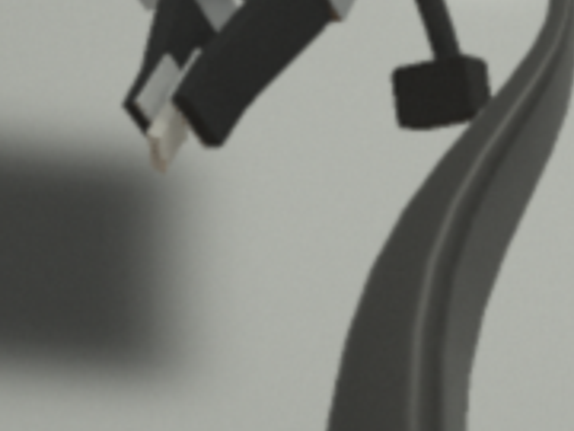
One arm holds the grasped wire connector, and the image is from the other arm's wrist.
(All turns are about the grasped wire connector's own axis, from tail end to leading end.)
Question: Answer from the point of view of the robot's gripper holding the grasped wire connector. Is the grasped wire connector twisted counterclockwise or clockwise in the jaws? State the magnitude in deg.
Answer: counterclockwise, 32 degrees
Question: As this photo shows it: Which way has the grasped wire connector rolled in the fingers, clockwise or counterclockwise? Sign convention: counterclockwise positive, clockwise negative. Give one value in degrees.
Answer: -32
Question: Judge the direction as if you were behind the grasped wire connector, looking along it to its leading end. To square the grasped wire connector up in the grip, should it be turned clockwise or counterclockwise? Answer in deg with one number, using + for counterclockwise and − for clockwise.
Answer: -32
